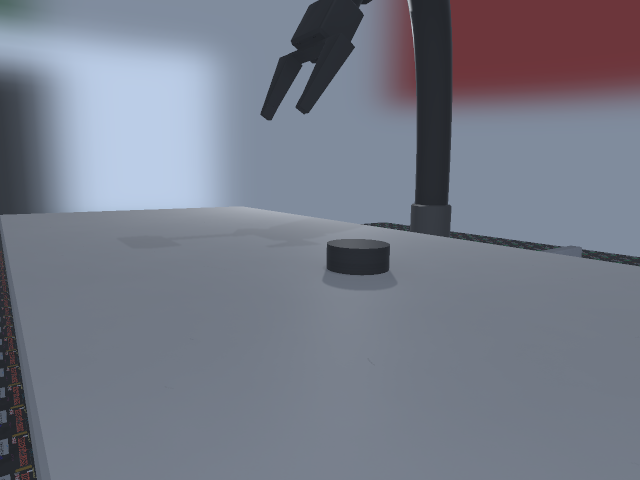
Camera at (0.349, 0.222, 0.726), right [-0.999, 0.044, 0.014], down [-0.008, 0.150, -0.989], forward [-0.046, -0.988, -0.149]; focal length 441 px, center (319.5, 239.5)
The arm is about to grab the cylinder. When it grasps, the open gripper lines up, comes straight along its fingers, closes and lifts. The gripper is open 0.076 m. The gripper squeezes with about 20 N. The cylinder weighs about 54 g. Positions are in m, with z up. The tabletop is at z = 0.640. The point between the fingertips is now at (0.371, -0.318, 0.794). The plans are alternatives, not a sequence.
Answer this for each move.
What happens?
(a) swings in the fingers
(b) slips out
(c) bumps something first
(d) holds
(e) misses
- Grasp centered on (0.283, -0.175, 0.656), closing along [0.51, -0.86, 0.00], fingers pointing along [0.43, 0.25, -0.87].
d
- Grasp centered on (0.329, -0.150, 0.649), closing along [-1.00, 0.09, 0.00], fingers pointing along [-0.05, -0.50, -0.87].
c
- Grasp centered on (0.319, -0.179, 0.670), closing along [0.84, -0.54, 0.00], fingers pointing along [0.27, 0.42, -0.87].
e
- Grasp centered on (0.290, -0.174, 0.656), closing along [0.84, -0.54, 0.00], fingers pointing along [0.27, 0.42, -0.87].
d
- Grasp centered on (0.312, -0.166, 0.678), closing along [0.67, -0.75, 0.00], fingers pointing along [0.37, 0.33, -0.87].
e
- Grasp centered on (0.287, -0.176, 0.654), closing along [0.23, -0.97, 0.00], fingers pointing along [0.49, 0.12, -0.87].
d
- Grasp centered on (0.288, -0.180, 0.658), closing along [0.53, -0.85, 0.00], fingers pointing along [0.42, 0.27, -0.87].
d
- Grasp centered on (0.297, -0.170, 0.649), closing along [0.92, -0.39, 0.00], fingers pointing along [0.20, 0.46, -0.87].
d
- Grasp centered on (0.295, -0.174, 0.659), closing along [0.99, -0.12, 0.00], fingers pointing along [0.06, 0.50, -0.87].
d
